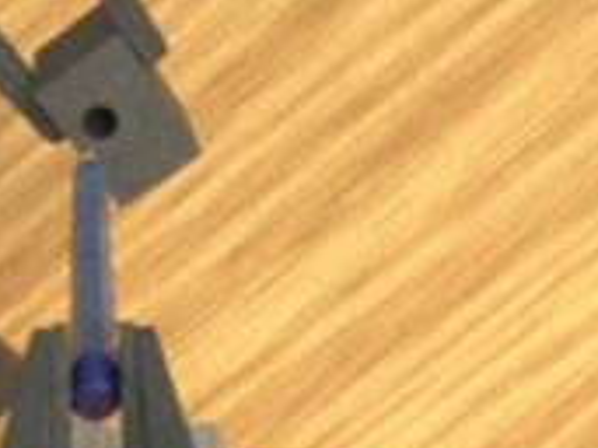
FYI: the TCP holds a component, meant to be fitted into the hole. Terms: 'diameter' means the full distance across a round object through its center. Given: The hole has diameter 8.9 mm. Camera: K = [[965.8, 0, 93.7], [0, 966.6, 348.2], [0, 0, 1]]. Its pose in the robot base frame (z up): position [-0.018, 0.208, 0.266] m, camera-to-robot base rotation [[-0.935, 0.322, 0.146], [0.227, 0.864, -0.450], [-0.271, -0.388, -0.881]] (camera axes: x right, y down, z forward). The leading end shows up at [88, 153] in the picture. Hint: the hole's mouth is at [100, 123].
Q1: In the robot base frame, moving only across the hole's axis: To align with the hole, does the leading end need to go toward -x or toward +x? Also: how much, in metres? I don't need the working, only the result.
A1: 0.0043 m -x
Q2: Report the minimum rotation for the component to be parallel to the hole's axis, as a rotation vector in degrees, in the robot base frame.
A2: [1, -1, 2]
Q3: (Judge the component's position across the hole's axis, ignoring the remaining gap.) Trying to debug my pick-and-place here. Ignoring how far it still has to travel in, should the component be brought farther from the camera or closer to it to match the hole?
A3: Closer
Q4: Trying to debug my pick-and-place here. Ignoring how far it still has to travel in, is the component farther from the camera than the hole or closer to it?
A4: Farther
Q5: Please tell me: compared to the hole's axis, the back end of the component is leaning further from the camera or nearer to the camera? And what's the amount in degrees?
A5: 2° further
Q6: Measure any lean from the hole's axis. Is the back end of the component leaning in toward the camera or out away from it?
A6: away
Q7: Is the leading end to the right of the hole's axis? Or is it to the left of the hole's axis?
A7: left
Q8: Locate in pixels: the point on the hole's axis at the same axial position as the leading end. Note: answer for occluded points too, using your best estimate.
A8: [102, 139]
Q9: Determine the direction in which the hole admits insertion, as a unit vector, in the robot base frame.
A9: [0.00, -0.86, -0.51]
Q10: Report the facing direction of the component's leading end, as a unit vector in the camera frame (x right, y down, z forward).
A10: [-0.02, -0.57, 0.82]
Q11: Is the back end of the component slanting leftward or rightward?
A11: It slants leftward.
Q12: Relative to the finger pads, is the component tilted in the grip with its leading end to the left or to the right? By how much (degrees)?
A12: 0°
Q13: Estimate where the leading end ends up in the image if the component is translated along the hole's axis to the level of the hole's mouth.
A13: [86, 136]
